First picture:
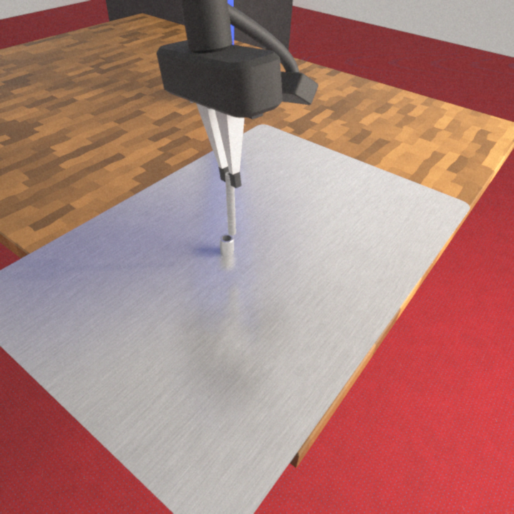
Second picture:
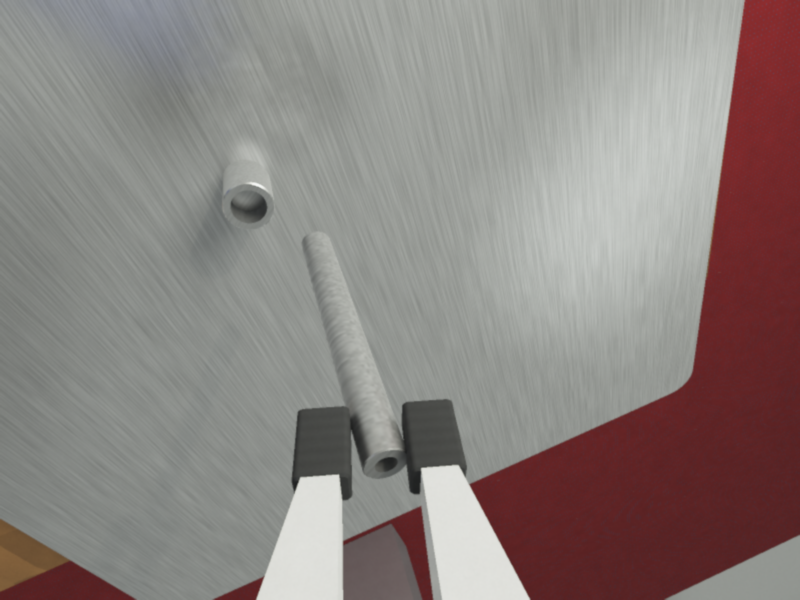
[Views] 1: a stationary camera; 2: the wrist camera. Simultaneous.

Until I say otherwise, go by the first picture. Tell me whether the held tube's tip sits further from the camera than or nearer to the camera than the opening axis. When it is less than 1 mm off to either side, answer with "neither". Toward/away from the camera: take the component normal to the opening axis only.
nearer
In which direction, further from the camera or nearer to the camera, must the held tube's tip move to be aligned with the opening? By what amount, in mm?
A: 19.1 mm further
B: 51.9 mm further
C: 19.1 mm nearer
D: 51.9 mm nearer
A
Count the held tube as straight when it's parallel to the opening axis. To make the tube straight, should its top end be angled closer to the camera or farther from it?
It should be angled farther from the camera.
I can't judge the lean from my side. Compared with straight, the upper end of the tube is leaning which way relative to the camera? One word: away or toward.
toward
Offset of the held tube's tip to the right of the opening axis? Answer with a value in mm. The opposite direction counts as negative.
6.6
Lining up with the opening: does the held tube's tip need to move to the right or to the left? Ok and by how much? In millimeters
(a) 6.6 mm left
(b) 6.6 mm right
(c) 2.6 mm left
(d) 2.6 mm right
a
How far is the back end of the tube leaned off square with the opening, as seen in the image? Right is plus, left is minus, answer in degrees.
-2°
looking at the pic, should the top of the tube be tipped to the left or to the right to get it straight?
right
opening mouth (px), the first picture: [226, 238]
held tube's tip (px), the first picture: [231, 232]
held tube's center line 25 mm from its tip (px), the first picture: [231, 217]
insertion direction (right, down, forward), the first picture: [-0.04, 0.72, 0.69]
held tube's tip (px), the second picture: [315, 244]
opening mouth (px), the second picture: [249, 207]
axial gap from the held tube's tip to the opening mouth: 24.7 mm
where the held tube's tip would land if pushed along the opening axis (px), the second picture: [306, 212]
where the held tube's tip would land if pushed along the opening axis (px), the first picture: [231, 247]
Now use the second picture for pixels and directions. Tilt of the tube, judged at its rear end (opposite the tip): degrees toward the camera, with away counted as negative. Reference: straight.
-3°
